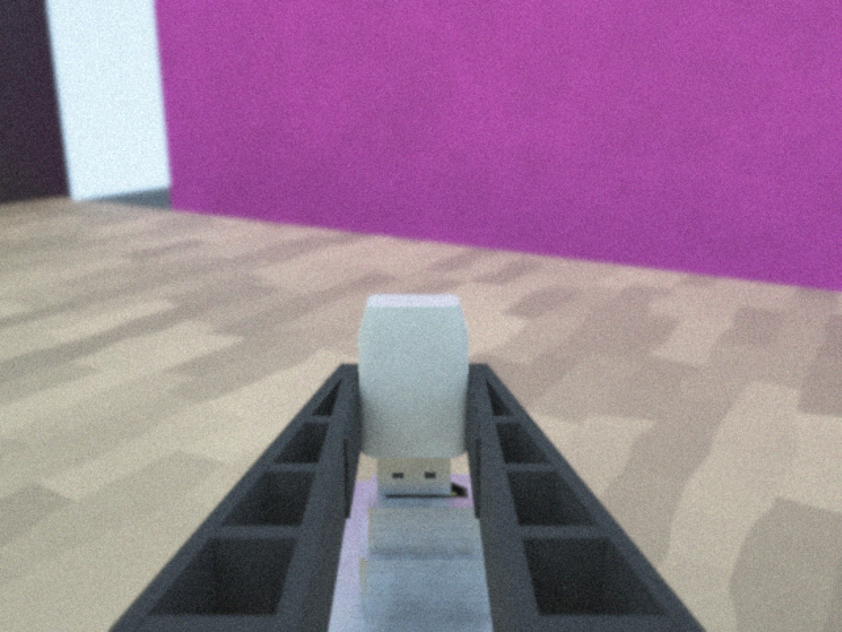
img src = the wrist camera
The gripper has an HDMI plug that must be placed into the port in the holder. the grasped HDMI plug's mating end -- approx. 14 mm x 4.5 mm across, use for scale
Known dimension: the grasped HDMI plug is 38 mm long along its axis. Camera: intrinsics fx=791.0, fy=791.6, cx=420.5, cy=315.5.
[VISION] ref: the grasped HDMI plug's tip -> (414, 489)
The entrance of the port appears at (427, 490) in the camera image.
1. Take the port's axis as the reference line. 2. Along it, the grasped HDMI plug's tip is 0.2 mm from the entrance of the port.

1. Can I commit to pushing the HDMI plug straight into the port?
Not yet. Move the HDMI plug 2.5 mm to the right. Then slide it straight in.
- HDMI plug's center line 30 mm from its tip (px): (413, 343)
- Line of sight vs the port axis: 61°
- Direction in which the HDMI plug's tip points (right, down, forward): [0.00, 0.96, 0.29]
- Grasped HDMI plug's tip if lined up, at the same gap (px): (427, 489)
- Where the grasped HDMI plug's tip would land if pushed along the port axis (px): (414, 490)
